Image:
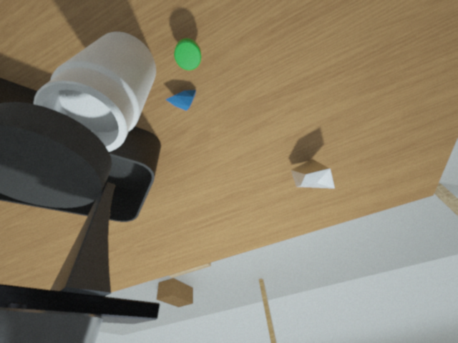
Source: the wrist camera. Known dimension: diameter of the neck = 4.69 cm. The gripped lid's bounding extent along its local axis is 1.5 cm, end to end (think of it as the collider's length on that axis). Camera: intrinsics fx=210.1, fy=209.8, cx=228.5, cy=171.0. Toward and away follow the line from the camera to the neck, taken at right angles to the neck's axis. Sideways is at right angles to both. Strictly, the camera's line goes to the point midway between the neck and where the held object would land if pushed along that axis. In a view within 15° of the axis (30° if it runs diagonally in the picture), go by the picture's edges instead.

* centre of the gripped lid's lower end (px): (53, 151)
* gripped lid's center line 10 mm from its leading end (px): (41, 166)
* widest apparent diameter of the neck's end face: 96 px
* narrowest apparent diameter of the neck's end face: 60 px
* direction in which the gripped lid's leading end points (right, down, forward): [-0.05, -0.73, 0.68]
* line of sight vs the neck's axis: 40 degrees
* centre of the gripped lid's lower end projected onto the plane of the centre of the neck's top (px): (78, 120)
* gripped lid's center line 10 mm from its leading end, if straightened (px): (42, 165)
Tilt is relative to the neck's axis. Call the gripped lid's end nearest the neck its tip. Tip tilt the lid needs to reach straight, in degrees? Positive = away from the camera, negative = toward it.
+4°
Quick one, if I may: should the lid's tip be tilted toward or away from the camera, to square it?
Away
